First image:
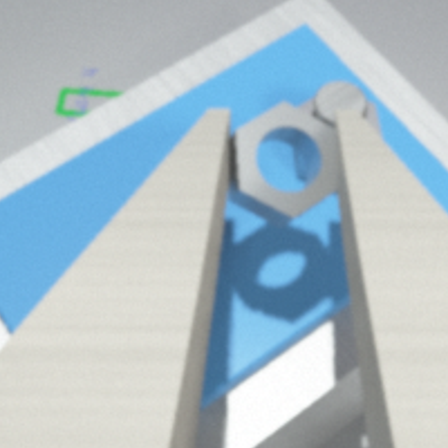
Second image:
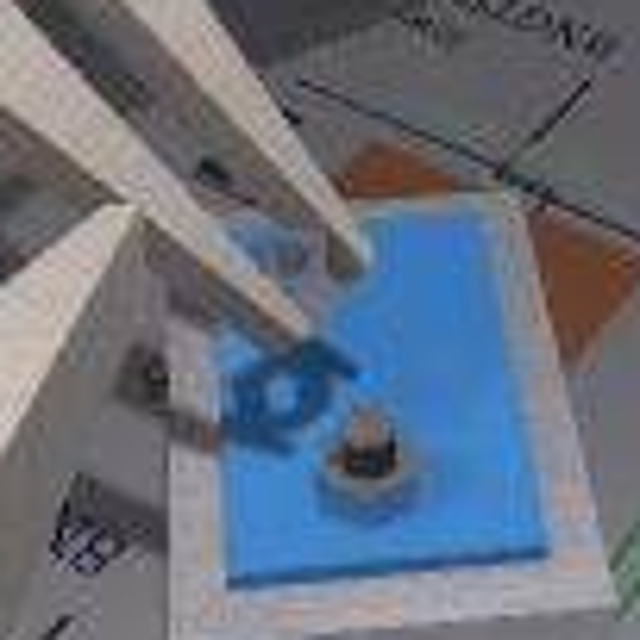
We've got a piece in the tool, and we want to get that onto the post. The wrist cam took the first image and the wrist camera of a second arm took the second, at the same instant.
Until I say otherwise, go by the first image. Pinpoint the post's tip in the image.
(340, 101)
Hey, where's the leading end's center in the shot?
(275, 172)
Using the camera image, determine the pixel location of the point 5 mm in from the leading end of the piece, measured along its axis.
(283, 164)
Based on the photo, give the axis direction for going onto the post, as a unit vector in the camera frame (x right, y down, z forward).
[-0.02, 0.58, 0.82]
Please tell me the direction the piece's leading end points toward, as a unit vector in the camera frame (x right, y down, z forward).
[-0.23, 0.32, 0.92]
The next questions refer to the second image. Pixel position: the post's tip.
(366, 423)
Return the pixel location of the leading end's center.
(300, 296)
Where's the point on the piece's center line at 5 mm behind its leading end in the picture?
(289, 278)
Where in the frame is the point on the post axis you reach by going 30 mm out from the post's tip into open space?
(361, 298)
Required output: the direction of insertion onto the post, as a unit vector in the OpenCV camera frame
[0.01, 0.74, 0.67]
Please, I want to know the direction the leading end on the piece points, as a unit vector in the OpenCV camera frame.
[0.35, 0.66, 0.66]
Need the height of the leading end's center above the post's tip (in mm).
9.2 mm
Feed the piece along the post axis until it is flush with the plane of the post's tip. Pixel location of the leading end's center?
(303, 332)
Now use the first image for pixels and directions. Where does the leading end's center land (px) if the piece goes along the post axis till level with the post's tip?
(274, 199)
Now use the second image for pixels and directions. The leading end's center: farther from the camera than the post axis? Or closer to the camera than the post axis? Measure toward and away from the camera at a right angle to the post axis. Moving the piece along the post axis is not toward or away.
Farther
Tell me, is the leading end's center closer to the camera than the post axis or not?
No
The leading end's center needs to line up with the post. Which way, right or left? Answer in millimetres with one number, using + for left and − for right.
-9.7
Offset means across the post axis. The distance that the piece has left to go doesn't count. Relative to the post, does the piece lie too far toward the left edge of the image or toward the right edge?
It lies too far toward the left edge.
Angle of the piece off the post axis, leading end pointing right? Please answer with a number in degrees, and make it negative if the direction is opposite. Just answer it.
20
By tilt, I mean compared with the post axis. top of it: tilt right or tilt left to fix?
right
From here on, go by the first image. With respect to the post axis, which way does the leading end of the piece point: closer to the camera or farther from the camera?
Farther
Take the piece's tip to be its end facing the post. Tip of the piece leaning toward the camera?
No
